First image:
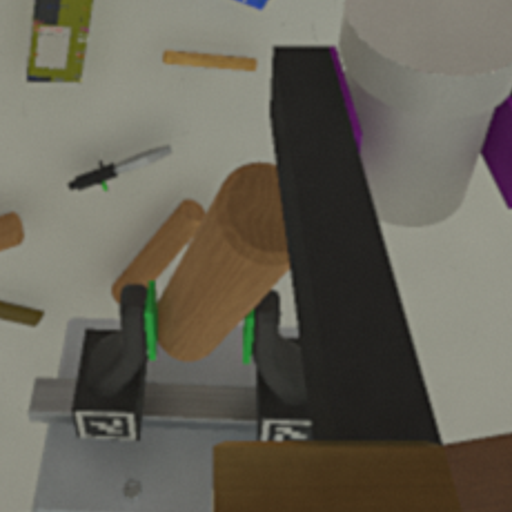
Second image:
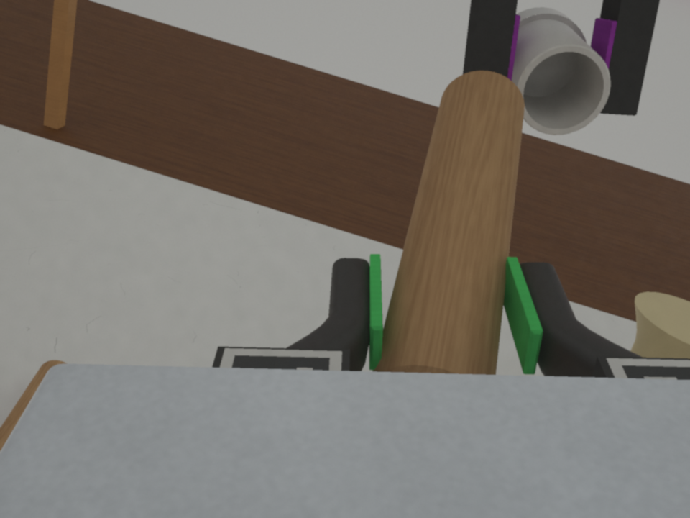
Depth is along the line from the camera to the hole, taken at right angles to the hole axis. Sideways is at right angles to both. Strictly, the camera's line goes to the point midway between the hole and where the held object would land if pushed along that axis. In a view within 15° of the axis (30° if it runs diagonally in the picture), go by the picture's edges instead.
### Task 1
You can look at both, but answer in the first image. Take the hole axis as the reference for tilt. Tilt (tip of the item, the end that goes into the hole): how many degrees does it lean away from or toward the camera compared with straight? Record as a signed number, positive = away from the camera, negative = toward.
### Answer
-12°
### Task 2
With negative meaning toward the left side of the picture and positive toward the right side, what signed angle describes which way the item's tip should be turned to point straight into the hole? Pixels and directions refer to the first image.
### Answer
-15°
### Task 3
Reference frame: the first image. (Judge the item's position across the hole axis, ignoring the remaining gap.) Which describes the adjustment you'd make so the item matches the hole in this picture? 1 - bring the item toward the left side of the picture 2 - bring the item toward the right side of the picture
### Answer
2
